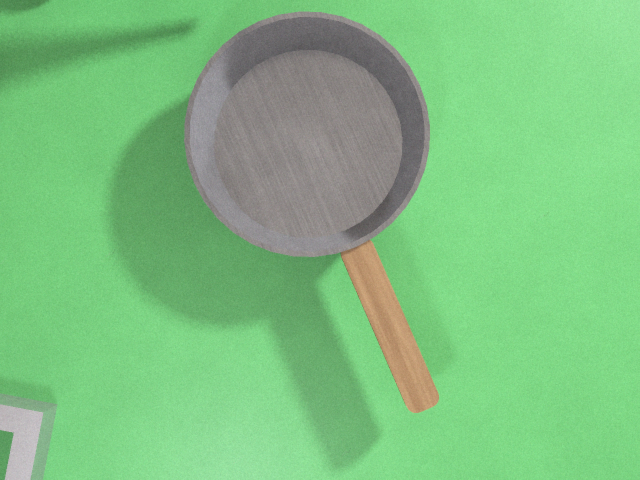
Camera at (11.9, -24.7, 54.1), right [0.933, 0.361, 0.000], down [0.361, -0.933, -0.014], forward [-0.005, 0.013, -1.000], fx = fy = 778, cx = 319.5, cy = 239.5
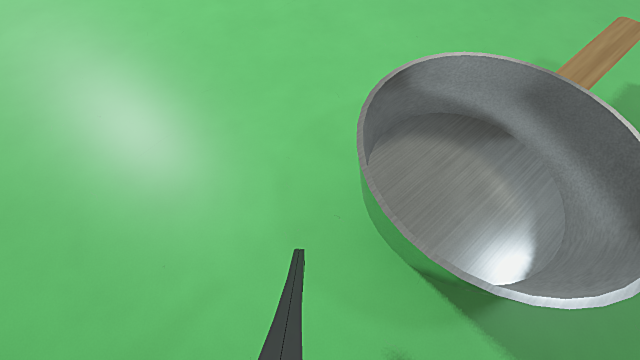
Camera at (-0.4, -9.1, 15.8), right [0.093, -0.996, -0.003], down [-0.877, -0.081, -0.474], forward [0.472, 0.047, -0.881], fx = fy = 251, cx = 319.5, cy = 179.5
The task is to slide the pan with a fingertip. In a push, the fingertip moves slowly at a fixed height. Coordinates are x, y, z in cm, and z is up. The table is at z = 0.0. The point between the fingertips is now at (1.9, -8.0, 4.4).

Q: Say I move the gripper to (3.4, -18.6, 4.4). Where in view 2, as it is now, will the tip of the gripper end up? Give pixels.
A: (536, 242)

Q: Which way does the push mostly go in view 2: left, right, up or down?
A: right

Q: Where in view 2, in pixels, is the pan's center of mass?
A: (477, 168)

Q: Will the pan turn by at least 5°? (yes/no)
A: yes
